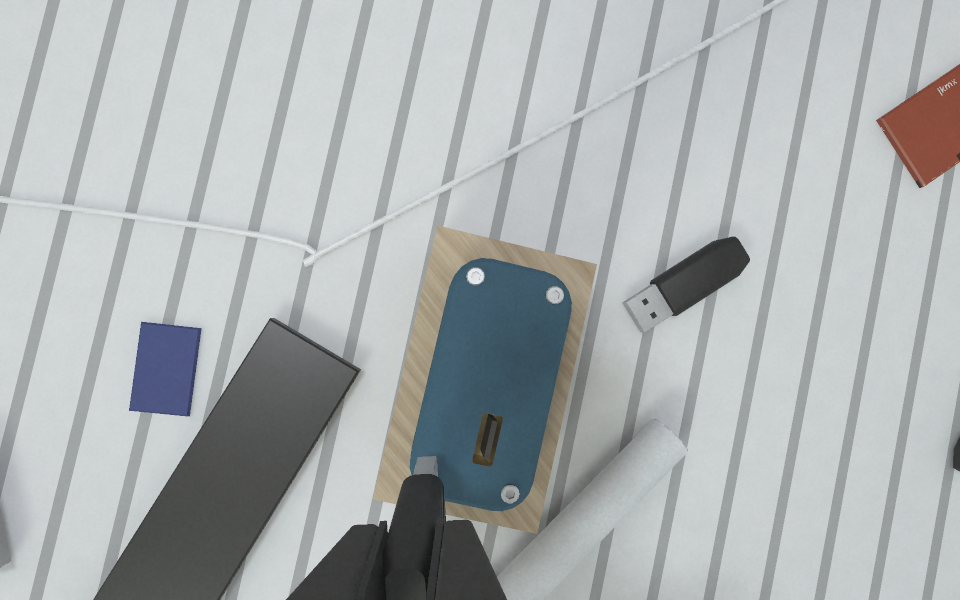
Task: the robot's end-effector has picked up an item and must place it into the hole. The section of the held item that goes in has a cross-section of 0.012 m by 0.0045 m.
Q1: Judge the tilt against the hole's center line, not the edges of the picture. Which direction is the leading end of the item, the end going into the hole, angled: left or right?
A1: right
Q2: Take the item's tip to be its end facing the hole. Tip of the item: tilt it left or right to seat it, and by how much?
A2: Left by 5°
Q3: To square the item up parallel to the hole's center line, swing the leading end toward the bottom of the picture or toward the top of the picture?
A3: Down
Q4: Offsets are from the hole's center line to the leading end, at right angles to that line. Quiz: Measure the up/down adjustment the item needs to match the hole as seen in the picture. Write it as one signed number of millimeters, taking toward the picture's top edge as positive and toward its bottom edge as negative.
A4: +7.6 mm
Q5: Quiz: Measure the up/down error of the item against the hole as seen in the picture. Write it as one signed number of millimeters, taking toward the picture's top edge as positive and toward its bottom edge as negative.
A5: -7.6 mm
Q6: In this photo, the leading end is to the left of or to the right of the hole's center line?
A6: Left
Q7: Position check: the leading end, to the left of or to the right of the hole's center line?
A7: Left
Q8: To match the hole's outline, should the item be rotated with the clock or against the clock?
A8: with
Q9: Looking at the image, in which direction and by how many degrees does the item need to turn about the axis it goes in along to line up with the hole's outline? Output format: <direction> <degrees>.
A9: clockwise 16
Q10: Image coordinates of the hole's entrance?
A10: [487, 439]
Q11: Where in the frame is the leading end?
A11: [428, 480]
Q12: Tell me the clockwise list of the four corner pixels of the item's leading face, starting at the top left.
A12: [417, 456], [436, 455], [439, 504], [420, 505]
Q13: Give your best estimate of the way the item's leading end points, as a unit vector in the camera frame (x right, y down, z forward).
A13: [0.00, -0.15, 0.99]
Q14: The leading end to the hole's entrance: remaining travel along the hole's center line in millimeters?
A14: Can't tell exactly from nearly end-on: roughly 6 to 23 mm. A side view would settle it.
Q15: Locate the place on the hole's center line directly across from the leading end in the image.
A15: [490, 446]
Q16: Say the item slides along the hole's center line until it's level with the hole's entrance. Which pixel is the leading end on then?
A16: [428, 471]
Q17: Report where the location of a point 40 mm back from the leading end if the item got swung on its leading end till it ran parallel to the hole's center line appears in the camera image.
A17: [428, 540]
